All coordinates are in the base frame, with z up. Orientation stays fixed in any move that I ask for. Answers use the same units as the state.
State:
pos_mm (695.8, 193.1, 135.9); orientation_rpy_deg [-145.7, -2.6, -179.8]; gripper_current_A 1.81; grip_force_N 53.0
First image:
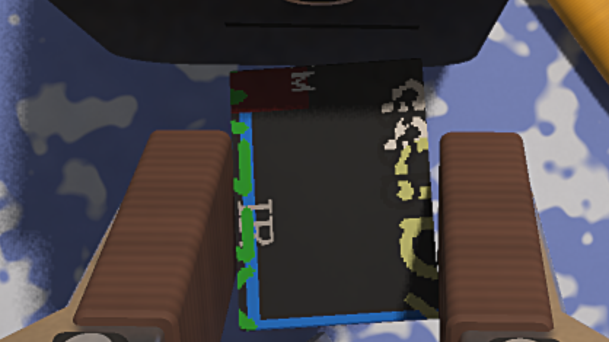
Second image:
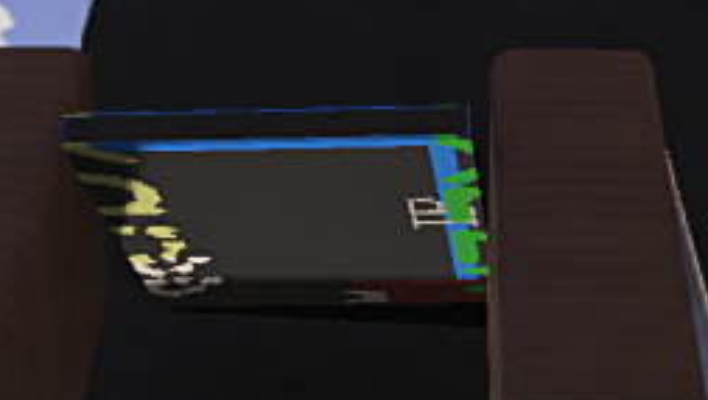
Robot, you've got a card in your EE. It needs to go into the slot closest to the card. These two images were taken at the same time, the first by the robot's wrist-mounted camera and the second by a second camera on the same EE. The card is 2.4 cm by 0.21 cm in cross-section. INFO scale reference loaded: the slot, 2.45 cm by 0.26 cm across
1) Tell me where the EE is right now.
(695.8, 193.1, 135.9)
